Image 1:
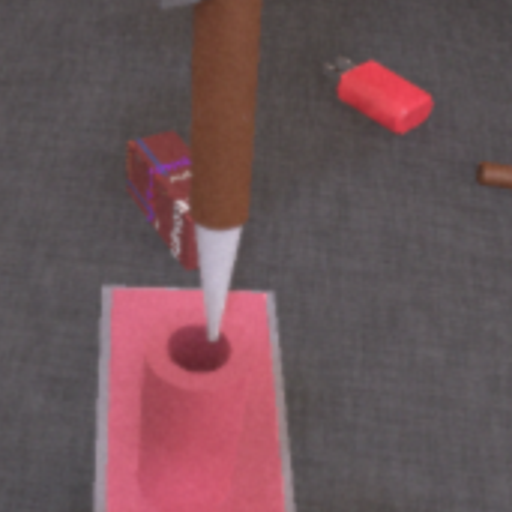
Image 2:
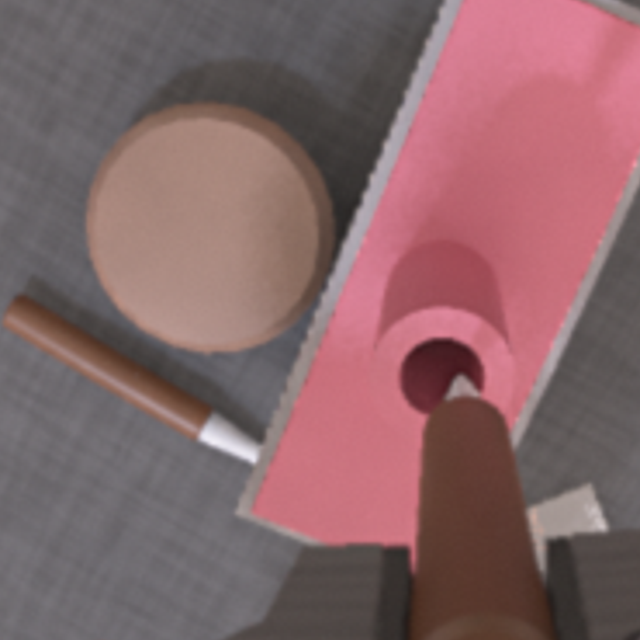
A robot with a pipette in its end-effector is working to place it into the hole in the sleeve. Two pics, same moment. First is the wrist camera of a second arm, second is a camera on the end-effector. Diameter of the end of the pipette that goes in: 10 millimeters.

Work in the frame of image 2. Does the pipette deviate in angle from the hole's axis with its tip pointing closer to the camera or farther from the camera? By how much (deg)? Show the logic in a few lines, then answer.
If it were straight, the pipette would be seen about 20° from end-on
It's seen about 13° from end-on
Its rear end leans 20 - 13 = 7° closer to the camera, so its tip points farther from the camera
Answer: 7 degrees farther
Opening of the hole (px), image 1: (199, 348)
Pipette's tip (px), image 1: (212, 337)
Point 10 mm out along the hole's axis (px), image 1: (202, 317)
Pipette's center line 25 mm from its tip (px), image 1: (217, 248)
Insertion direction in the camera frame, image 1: [-0.02, 0.56, 0.83]
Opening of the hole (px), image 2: (441, 378)
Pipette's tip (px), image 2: (461, 381)
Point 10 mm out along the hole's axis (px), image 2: (441, 399)
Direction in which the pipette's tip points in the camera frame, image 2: [0.05, -0.06, 1.00]
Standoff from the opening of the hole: 2.1 mm
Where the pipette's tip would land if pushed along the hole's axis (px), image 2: (461, 377)
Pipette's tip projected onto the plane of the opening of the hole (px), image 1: (211, 344)
